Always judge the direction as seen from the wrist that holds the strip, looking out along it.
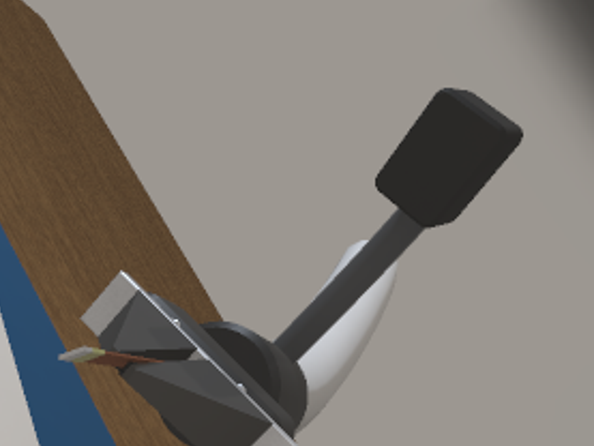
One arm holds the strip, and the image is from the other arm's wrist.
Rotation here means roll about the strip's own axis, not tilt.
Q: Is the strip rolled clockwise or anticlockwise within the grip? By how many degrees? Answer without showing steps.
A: 30 degrees anticlockwise
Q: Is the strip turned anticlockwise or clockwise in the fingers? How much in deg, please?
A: 30 degrees anticlockwise
